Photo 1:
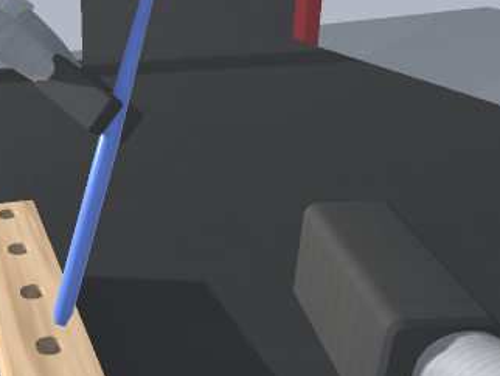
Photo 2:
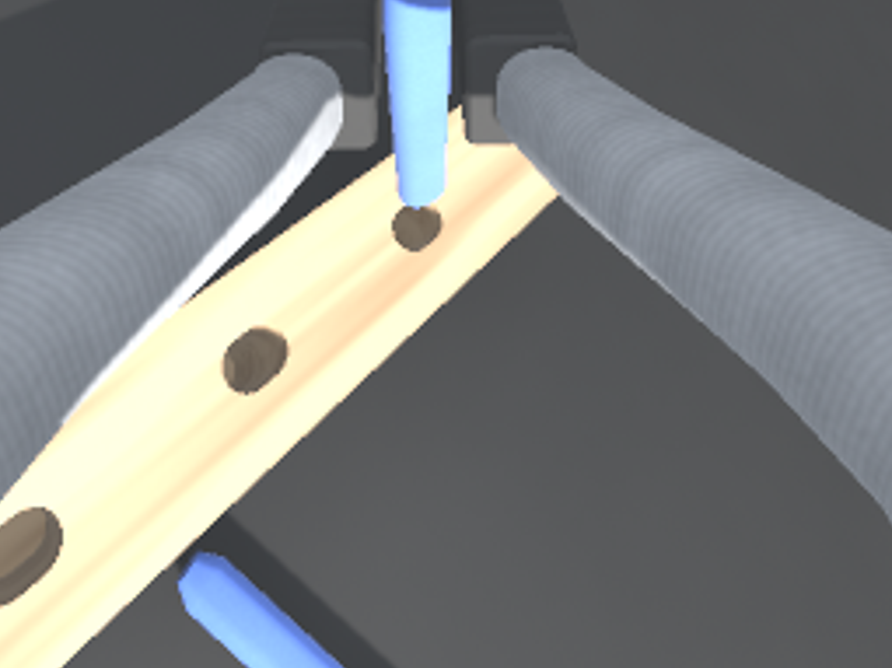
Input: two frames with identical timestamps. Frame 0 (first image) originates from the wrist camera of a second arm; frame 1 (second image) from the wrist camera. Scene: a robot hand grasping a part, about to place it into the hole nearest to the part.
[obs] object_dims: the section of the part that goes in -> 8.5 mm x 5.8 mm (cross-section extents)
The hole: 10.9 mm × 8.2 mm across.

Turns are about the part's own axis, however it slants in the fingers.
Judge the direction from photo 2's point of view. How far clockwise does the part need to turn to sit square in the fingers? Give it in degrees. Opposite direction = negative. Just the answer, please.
19
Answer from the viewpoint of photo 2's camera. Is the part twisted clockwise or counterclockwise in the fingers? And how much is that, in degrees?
counterclockwise, 19°
